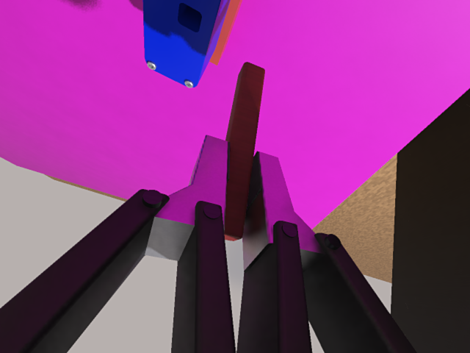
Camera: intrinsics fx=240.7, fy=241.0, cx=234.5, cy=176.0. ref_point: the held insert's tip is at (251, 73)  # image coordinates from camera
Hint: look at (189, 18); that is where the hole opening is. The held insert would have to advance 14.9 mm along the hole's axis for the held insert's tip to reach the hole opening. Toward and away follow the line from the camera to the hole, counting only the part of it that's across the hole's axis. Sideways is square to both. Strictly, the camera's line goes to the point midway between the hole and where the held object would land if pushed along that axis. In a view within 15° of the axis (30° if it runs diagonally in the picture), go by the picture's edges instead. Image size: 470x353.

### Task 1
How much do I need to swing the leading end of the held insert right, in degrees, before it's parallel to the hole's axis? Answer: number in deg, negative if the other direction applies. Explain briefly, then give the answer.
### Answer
Leading end at (251, 73)
50 mm back along its center line: (236, 161)
If it were straight, that would be at (218, 158)
The difference has a component of 15.9 px right
At about 2.36 px/mm, that's 15.9 / 2.36 = 6.7 mm
Its rear end leans asin(6.7 / 50) = 8° that way, so its leading end points left
So: 8
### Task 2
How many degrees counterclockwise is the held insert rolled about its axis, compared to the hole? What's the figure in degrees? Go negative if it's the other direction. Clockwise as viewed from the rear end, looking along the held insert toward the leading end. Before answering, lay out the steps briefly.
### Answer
Across its leading end, its midline runs from (240, 68) to (261, 77)
Matched to the hole, that would run from (240, 68) to (261, 77)
So it's rolled about 0°
So: 0
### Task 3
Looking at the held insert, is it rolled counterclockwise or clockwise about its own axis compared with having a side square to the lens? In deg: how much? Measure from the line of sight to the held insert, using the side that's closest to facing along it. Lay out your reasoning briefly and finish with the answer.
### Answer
Across its leading end, its midline runs from (240, 68) to (261, 77)
Square to the camera, that would run from (240, 71) to (262, 75)
So it's rolled about 15° clockwise
So: Clockwise, 15°
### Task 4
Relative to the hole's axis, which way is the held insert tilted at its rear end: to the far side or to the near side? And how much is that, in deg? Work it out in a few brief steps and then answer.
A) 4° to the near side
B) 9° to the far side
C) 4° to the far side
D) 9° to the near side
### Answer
Leading end at (251, 73)
50 mm back along its center line: (236, 161)
If it were straight, that would be at (218, 158)
The difference has a component of 3.9 px to the near side
At about 1.19 px/mm, that's 3.9 / 1.19 = 3.3 mm
Its rear end leans asin(3.3 / 50) = 4° that way, so its leading end points to the far side
So: A
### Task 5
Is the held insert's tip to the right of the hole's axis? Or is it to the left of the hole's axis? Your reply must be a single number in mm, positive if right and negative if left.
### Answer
38.0
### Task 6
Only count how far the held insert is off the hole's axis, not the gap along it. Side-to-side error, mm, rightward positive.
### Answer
38.0 mm
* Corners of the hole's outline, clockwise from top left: (179, 0), (202, 13), (198, 34), (177, 22)
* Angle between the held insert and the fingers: 25°
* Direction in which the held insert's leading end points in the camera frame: [0.15, -0.90, 0.40]
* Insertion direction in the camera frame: [0.30, -0.87, 0.39]
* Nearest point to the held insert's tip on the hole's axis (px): (177, 37)
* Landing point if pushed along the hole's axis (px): (259, 52)
